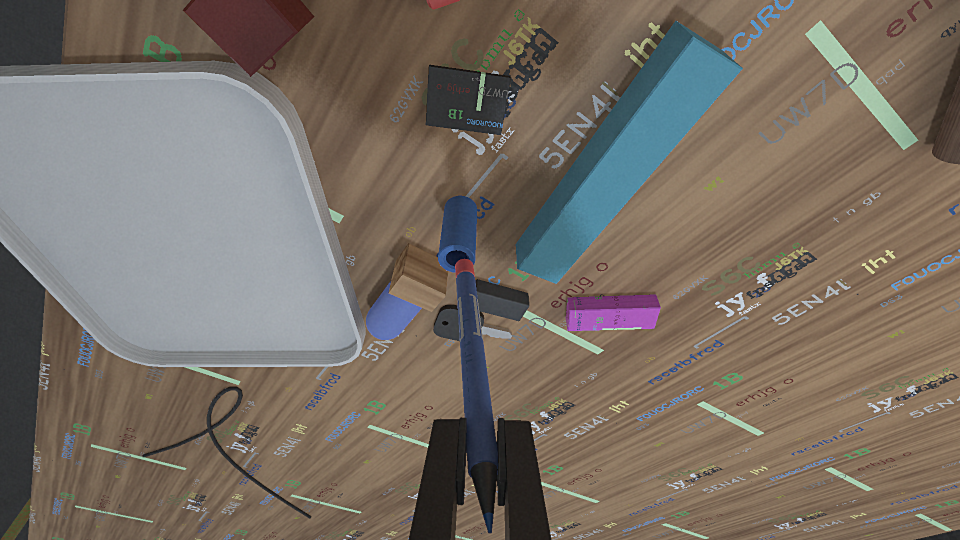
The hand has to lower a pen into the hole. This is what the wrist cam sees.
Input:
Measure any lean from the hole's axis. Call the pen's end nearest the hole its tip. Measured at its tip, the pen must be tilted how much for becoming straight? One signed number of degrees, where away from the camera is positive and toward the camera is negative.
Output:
-12°

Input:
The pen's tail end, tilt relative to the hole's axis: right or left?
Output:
Right

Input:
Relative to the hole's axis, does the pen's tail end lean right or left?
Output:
Right

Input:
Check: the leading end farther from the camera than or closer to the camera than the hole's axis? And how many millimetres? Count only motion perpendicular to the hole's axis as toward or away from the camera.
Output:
2.2 mm farther

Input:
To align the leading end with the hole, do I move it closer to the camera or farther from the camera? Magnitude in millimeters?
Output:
2.2 mm closer
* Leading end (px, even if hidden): [464, 265]
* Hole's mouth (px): [456, 259]
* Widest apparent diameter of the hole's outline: 22 px
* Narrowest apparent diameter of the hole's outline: 16 px
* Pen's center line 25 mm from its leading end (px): [467, 298]
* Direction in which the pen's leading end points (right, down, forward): [-0.08, -0.51, 0.85]

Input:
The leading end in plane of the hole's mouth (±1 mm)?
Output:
Yes
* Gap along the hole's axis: 0.8 mm
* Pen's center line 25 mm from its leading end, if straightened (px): [461, 308]
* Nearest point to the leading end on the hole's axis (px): [456, 261]
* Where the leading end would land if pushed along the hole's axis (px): [464, 264]
